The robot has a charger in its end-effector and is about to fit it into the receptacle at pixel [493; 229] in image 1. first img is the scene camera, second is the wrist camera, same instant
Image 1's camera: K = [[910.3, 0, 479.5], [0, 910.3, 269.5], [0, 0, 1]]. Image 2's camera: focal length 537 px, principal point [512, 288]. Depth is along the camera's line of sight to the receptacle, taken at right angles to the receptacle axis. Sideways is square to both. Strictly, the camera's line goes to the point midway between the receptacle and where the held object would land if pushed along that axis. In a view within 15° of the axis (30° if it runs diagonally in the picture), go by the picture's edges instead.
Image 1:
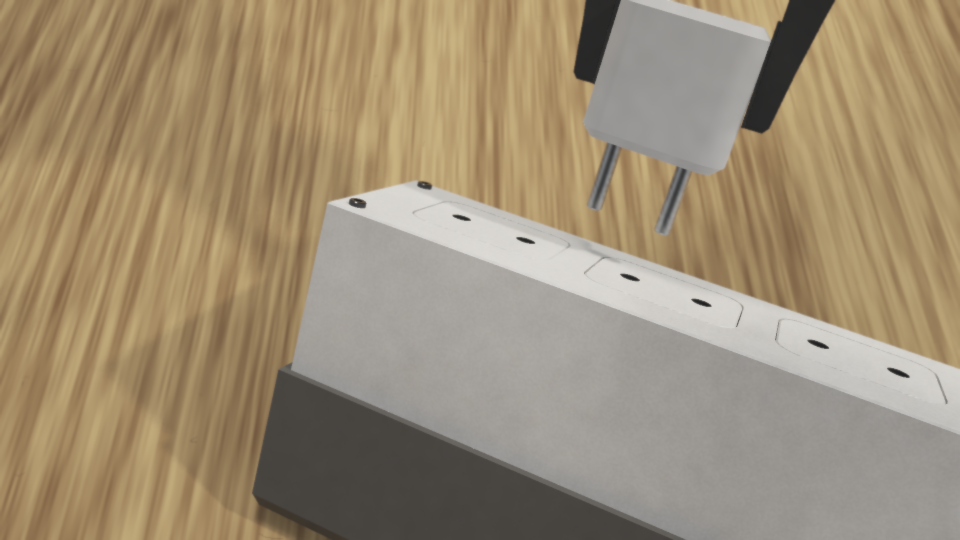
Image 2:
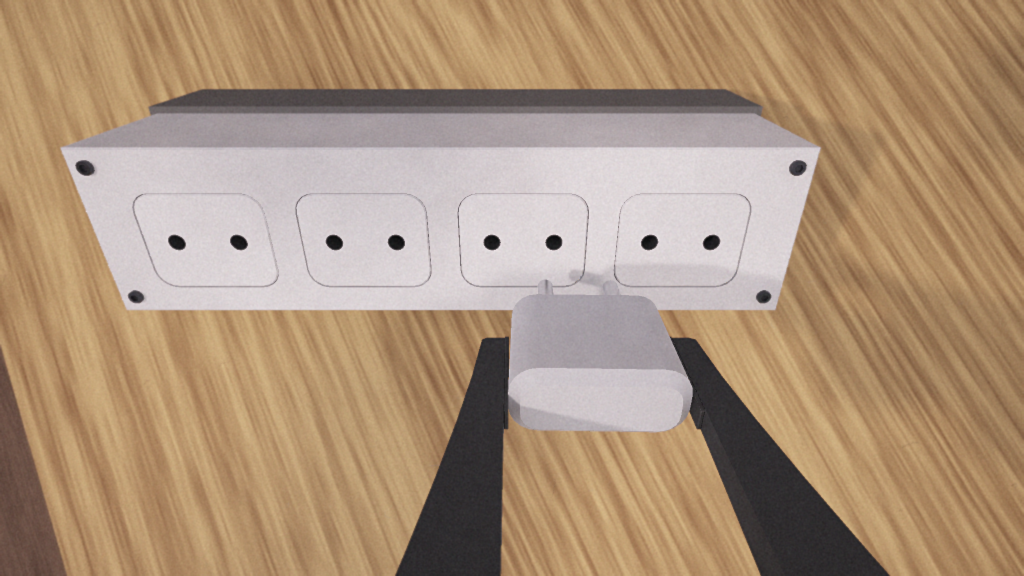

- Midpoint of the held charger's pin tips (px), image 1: [627, 220]
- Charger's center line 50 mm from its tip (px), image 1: [691, 32]
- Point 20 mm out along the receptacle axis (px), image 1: [513, 157]
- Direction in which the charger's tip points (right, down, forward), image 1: [-0.26, 0.91, 0.33]
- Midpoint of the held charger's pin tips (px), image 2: [577, 285]
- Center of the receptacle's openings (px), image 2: [680, 242]
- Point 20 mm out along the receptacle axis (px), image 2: [700, 272]
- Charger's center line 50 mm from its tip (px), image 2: [597, 391]
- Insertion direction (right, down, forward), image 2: [0.00, -0.49, 0.87]
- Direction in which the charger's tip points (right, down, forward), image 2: [0.02, -0.45, 0.89]
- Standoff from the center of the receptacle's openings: 12.2 mm
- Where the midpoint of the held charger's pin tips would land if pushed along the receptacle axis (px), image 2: [573, 267]
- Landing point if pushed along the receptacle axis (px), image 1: [613, 263]
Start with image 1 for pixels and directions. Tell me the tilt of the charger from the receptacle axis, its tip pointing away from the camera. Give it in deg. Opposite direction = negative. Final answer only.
3
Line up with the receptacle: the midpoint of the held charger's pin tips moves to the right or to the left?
Left
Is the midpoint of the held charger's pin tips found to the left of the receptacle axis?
No
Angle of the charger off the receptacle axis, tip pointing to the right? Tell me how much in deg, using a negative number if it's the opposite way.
-1
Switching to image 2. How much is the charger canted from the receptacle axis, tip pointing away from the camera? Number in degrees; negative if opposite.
3
